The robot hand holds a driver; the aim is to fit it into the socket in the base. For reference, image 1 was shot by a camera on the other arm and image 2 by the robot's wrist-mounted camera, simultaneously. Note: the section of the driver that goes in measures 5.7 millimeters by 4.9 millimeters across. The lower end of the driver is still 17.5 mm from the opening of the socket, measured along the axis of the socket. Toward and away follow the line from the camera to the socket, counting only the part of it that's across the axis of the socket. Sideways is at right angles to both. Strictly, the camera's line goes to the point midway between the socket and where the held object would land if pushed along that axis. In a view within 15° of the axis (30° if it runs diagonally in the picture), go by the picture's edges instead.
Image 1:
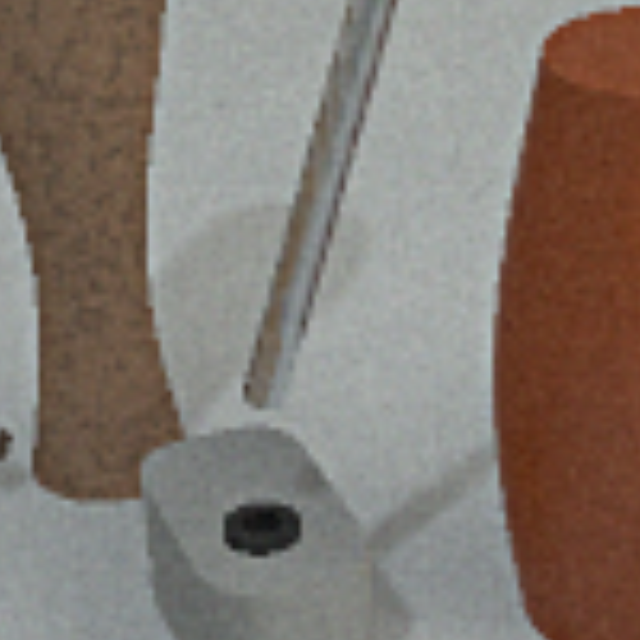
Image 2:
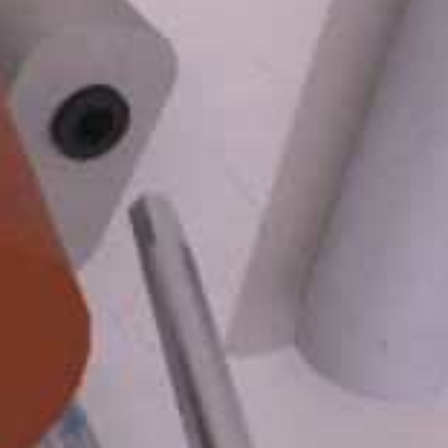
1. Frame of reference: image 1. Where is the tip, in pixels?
[261, 402]
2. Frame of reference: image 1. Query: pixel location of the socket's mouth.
[261, 522]
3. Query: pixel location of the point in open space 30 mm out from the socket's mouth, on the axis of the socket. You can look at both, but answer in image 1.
[246, 319]
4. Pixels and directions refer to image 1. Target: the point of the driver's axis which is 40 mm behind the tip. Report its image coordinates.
[344, 103]
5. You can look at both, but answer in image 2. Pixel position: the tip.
[151, 210]
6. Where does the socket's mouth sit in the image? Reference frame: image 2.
[93, 126]
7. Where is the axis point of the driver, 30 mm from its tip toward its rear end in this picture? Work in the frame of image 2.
[201, 379]
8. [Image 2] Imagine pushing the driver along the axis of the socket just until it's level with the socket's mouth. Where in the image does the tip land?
[83, 128]
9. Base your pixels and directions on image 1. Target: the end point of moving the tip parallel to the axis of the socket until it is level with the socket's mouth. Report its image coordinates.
[269, 518]
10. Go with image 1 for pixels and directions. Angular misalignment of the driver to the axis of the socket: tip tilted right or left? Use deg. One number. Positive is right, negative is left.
-18
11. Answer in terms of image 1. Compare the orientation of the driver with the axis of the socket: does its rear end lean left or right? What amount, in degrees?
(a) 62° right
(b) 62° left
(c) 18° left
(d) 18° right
d
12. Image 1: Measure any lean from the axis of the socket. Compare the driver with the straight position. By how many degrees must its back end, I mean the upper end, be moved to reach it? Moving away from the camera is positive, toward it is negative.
-8°
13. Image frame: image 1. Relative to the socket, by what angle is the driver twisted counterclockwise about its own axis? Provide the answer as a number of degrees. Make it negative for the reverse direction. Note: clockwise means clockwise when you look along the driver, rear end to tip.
16
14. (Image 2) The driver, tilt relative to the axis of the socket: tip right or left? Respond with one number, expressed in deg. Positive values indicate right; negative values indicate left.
13
